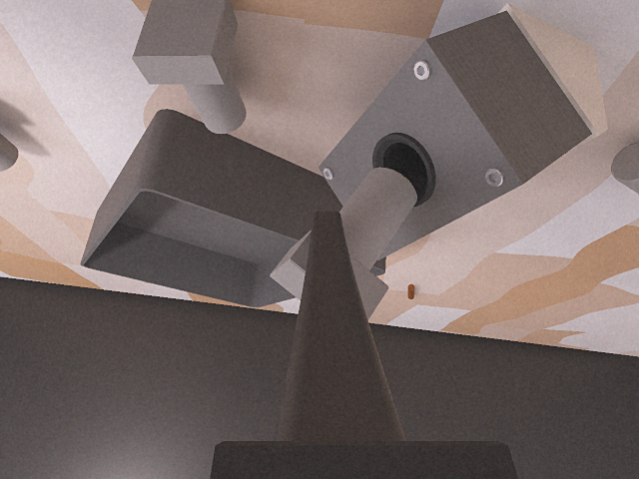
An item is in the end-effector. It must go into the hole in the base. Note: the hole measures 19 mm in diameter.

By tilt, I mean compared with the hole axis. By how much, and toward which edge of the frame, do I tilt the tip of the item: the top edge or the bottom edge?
21° toward the bottom edge
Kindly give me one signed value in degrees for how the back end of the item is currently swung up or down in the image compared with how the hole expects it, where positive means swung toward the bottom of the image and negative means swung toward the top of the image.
+21°
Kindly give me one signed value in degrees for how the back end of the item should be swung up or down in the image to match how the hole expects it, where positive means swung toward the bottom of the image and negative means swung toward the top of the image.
-21°
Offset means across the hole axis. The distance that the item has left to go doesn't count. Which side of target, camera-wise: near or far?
Far.
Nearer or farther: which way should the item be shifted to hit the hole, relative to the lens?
Nearer
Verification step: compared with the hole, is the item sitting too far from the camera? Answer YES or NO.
YES
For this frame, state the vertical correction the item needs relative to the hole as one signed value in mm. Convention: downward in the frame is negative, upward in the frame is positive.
+3 mm
